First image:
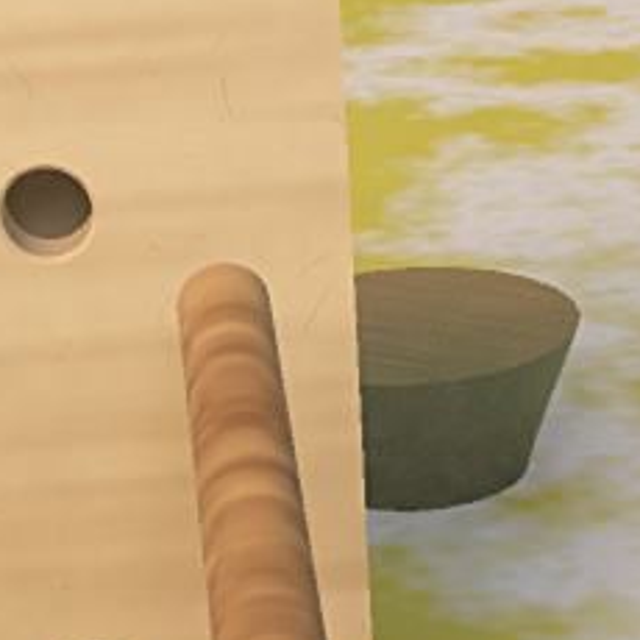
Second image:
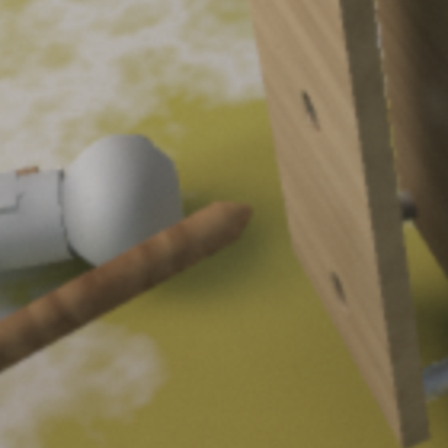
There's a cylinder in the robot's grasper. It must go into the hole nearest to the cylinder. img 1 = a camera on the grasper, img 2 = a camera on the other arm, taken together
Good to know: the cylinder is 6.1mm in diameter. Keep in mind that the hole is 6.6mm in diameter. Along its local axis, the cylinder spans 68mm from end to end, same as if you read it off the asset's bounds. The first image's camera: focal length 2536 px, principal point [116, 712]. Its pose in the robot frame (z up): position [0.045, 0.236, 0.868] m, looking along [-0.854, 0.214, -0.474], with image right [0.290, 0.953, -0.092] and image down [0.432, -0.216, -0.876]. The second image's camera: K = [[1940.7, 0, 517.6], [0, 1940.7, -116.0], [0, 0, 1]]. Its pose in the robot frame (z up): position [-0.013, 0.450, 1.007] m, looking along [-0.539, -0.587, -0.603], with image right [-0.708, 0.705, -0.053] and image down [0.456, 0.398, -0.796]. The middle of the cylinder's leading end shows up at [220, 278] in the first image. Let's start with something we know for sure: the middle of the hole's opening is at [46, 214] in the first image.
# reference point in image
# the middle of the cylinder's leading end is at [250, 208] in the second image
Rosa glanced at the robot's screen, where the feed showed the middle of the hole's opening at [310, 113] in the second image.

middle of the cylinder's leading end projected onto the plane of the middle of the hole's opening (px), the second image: [343, 172]
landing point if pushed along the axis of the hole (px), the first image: [218, 215]
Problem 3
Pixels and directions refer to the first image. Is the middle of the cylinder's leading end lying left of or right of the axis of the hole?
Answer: right
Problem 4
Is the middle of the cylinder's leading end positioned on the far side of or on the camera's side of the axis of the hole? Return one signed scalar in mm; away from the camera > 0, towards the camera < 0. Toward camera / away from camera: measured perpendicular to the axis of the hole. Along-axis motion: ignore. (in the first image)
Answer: -1
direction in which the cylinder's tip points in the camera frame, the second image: [0.85, -0.45, 0.26]
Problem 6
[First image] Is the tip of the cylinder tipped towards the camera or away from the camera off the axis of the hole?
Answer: towards
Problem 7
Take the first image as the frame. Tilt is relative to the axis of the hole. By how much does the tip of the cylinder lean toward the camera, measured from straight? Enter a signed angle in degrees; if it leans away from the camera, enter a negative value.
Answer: 8.5°
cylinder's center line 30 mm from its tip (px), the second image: [50, 319]
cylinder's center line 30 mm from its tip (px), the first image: [253, 524]
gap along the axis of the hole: 14 mm
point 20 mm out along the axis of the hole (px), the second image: [178, 162]
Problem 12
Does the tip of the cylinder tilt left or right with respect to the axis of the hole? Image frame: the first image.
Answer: left
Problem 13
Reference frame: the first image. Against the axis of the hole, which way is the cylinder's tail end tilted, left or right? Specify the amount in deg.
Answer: right, 3.8 deg
